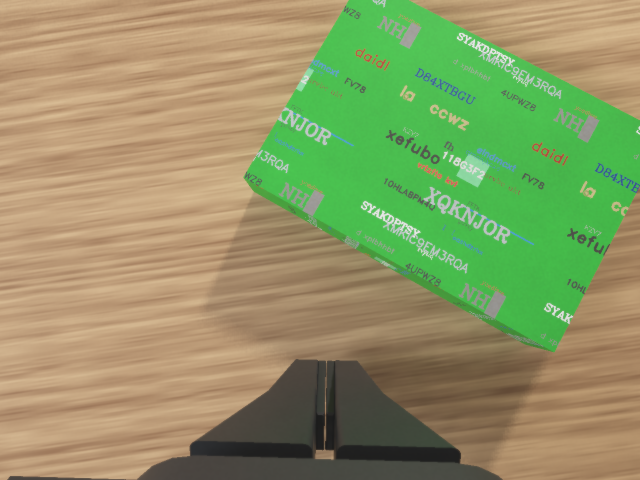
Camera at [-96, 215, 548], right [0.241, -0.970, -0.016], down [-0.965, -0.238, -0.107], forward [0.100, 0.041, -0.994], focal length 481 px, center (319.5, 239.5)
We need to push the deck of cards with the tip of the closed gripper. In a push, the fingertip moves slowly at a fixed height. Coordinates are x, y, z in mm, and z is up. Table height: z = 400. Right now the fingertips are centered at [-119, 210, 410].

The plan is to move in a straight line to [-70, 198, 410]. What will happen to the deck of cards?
It slides along with almost no turn.
